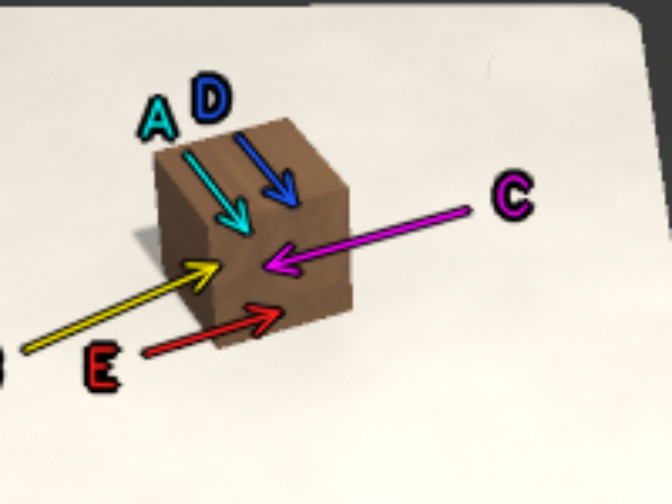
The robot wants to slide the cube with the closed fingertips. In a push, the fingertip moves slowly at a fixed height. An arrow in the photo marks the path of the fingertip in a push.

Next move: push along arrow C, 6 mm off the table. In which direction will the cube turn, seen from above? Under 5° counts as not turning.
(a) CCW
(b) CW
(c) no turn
c
